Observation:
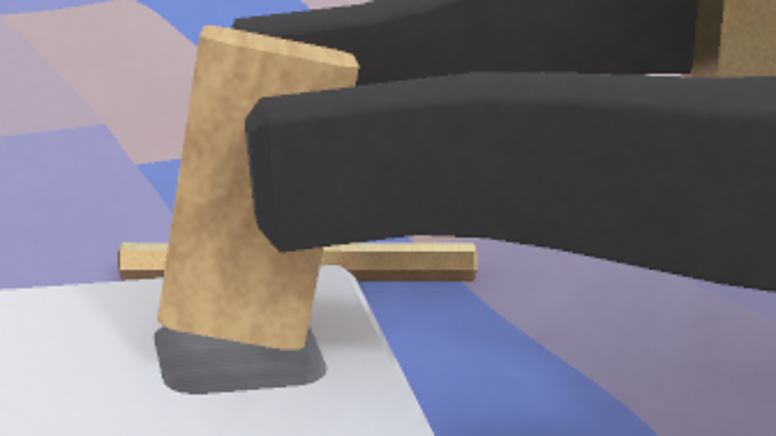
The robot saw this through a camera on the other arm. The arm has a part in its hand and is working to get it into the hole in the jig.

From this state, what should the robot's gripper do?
Swing the part's top 11 degrees left and 10 degrees toward the camera, pivoting on its leading end. Twist it 10 degrees counterclockwise, as seen from its top. Shift the part 2.9 mm toward the camera. Then push it straight in.
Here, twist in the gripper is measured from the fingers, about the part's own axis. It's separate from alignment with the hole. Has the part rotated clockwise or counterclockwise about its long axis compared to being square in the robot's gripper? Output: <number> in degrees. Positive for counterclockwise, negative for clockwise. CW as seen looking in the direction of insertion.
-9
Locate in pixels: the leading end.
[232, 319]
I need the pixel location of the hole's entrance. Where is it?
[238, 352]
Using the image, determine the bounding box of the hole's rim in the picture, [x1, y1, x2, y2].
[150, 311, 333, 397]
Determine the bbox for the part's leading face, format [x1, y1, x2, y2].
[154, 288, 305, 353]
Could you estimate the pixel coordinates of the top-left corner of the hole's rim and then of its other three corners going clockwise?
[150, 323], [303, 311], [333, 382], [166, 397]
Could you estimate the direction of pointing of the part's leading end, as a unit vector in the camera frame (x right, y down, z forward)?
[-0.19, 0.90, 0.40]
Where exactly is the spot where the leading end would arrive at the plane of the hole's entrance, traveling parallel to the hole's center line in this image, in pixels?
[233, 341]
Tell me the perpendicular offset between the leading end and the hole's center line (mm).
3.0 mm
